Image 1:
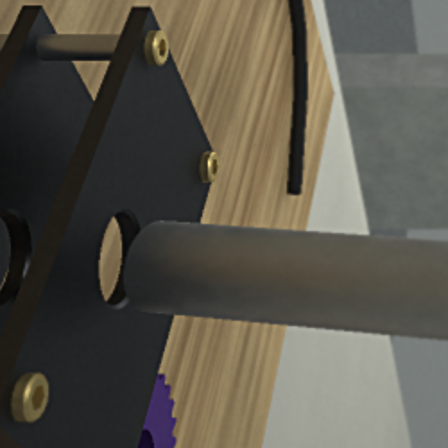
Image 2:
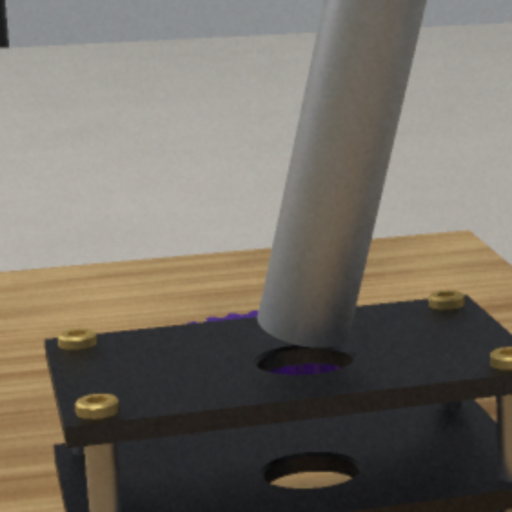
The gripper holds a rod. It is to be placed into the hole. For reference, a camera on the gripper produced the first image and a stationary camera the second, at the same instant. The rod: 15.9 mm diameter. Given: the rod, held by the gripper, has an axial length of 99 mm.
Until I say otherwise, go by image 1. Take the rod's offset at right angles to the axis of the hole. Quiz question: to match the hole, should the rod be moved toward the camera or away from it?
Toward it
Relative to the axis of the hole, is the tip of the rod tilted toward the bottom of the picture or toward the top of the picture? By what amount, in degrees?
4 degrees up
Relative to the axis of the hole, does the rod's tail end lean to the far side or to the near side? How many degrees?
17 degrees to the near side
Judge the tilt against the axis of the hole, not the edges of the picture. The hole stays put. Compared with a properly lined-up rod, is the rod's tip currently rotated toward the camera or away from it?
The tip is rotated 17° away from the camera.
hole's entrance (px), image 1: (122, 258)
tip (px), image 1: (155, 266)
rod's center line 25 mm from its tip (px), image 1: (280, 276)
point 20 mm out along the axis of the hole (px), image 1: (237, 257)
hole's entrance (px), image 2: (305, 358)
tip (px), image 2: (303, 325)
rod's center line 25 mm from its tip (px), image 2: (333, 191)
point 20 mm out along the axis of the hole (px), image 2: (299, 244)
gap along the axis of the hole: 5 mm
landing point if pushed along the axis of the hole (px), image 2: (305, 355)
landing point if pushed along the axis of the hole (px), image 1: (125, 266)
